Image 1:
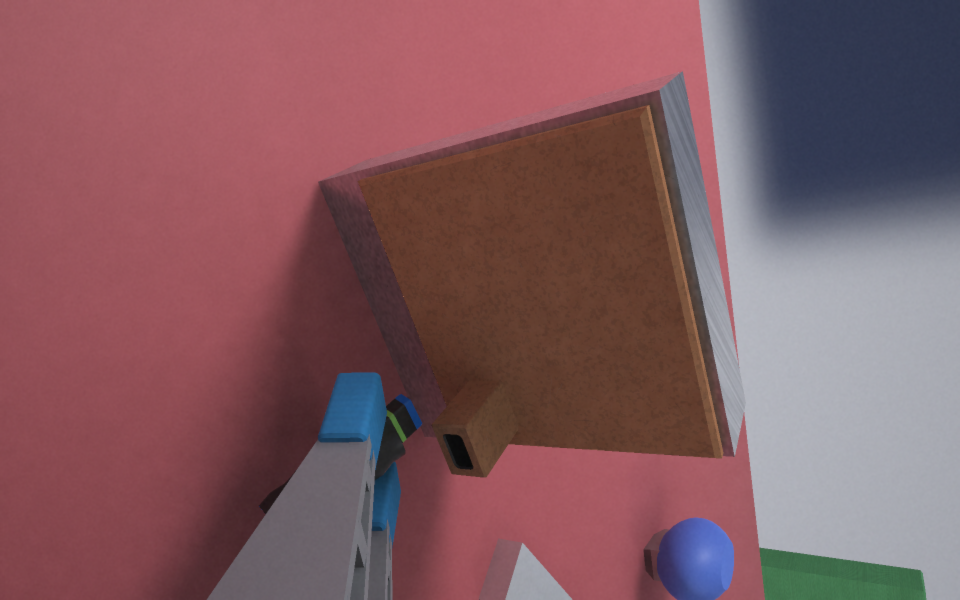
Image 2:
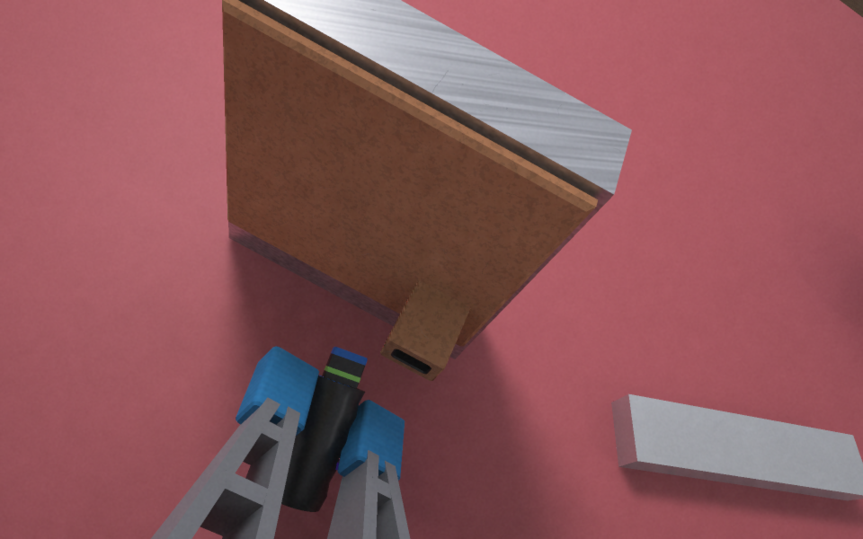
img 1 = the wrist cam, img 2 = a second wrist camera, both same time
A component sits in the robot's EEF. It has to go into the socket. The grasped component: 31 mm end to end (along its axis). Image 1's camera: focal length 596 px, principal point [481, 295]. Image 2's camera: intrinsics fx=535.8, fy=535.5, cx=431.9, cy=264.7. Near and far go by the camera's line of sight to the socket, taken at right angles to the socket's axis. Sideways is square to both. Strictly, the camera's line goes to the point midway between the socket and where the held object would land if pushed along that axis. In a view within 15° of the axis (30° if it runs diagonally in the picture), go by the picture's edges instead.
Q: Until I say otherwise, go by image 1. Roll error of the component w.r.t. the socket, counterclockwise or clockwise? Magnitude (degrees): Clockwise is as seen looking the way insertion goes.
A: 11° clockwise
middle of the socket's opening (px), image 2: [410, 361]
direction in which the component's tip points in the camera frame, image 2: [0.33, -0.92, 0.23]
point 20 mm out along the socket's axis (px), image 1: [402, 526]
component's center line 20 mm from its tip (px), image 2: [315, 445]
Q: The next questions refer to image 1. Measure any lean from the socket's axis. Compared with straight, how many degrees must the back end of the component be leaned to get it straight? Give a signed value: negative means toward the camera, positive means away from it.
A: -22°
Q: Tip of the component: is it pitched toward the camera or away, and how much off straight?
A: Toward, 22°
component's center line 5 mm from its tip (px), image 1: [392, 426]
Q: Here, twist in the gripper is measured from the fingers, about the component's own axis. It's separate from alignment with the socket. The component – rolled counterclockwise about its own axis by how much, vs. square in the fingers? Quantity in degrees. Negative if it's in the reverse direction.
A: 9
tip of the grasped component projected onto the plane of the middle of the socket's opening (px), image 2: [355, 343]
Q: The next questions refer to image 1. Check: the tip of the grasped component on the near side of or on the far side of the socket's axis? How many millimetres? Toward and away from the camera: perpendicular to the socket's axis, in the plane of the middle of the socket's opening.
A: 4 mm to the near side
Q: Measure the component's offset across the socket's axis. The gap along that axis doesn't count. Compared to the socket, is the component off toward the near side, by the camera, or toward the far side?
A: Toward the near side, 4 mm.
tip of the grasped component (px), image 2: [350, 352]
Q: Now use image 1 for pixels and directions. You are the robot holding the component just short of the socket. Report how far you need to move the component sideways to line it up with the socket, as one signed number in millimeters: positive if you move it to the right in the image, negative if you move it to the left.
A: +12 mm
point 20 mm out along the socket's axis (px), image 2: [368, 450]
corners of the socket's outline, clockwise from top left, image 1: [443, 435], [460, 436], [472, 468], [456, 467]
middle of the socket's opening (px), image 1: [458, 451]
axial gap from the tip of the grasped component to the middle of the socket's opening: 2 mm
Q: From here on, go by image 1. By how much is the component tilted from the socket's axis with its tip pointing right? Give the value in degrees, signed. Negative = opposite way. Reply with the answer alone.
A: 7
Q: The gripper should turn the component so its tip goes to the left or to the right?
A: So the tip goes to the left.
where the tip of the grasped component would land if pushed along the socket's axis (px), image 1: [418, 401]
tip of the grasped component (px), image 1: [411, 408]
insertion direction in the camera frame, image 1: [0.46, -0.45, 0.76]
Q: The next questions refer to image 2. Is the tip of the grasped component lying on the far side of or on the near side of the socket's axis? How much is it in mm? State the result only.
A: 5 mm to the far side
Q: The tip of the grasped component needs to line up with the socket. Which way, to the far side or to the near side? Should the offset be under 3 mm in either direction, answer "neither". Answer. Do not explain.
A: near side
